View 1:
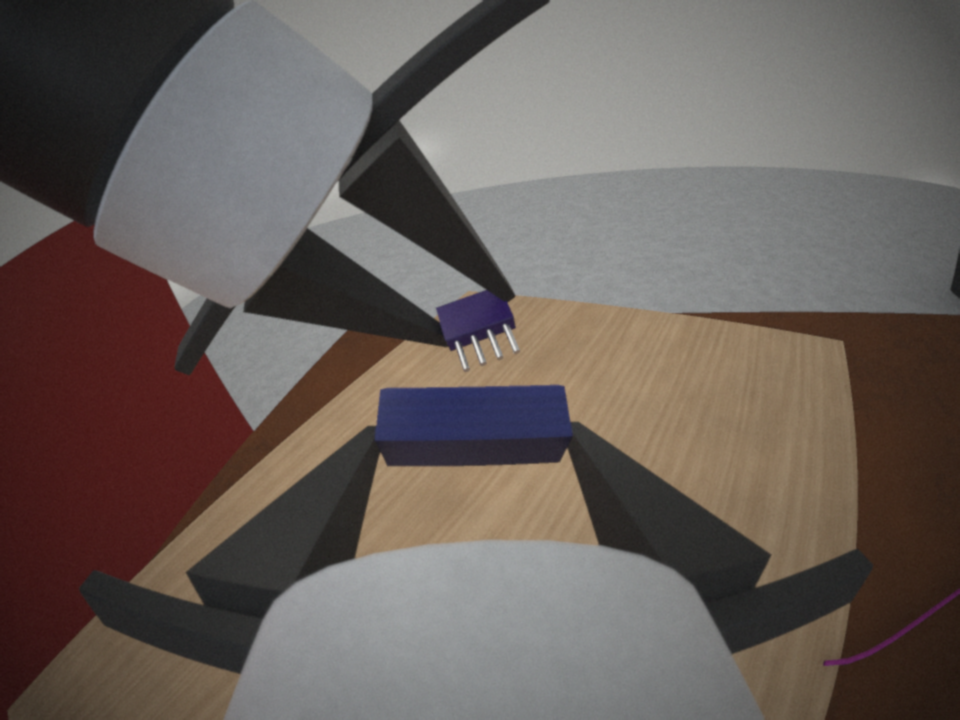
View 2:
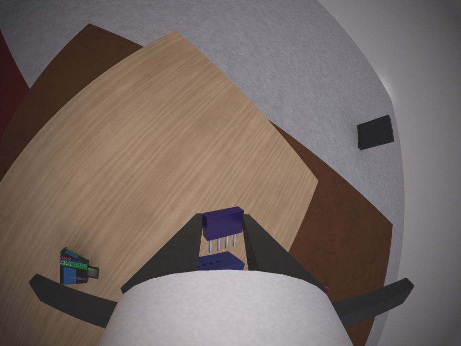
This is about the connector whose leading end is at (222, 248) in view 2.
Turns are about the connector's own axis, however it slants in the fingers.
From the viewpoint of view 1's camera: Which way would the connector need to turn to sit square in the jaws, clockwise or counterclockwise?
Counterclockwise

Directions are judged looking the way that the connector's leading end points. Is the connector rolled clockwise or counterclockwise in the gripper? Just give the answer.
Counterclockwise
